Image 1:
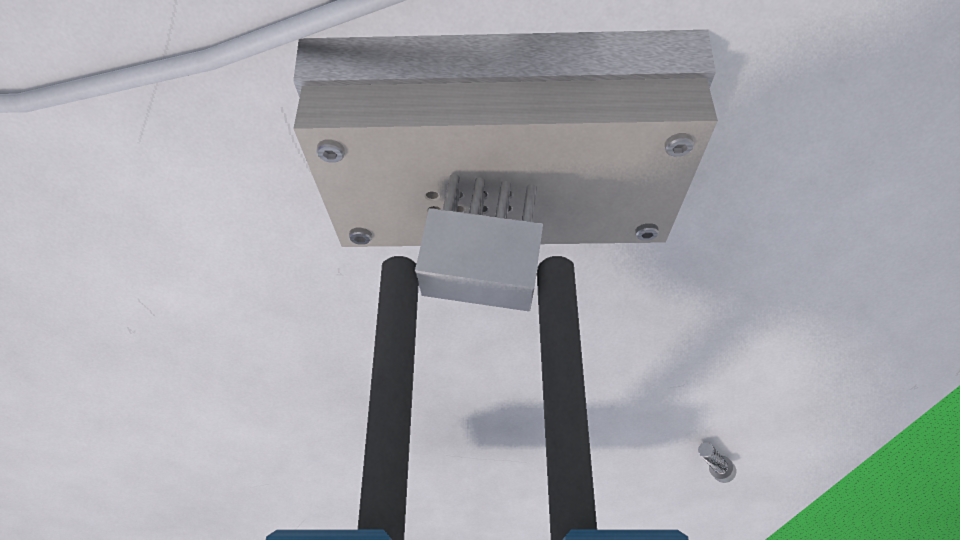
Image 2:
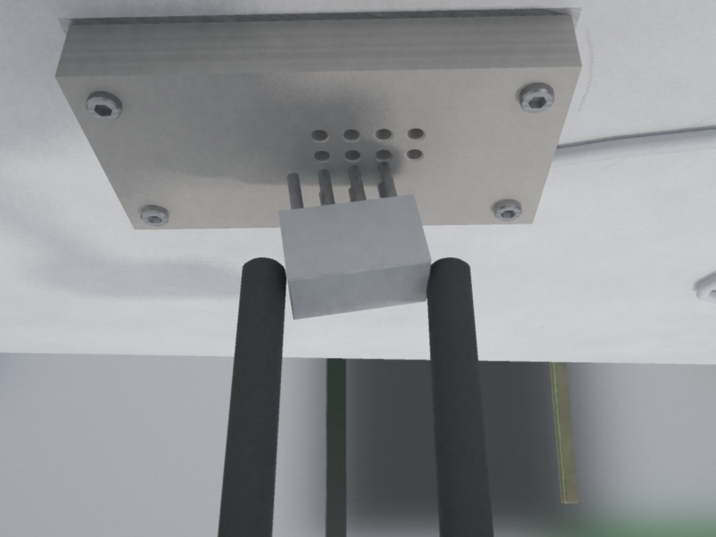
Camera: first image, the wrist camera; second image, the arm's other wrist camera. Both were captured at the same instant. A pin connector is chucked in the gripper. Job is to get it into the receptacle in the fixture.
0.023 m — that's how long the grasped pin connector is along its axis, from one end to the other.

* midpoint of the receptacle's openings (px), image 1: (469, 203)
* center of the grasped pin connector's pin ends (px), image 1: (493, 189)
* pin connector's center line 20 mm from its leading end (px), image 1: (476, 279)
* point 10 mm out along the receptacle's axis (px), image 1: (469, 243)
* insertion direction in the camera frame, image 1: [0.00, -0.86, 0.50]
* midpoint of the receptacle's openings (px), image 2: (367, 146)
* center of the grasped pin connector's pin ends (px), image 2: (338, 181)
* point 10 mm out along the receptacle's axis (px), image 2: (368, 196)
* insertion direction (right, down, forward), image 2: [0.00, -0.86, 0.50]
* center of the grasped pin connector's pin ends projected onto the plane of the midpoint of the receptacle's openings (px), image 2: (339, 173)
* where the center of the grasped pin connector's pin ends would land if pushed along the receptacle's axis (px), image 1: (492, 182)

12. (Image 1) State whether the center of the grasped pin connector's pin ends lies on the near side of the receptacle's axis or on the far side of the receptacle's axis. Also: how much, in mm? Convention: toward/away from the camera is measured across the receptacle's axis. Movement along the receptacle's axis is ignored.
near side, 7.0 mm

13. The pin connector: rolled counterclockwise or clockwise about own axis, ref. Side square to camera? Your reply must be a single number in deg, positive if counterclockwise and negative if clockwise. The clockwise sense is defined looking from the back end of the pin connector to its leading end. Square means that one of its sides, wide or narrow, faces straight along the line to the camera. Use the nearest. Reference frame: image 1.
5

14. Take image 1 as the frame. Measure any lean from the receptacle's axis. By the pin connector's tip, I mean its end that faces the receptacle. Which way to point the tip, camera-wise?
Away from the camera.

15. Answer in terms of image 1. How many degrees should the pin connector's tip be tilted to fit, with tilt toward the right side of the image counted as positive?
-9°

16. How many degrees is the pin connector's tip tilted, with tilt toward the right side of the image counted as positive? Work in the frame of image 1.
9°

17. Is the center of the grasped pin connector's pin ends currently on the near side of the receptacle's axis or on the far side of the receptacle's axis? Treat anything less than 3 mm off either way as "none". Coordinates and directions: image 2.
far side
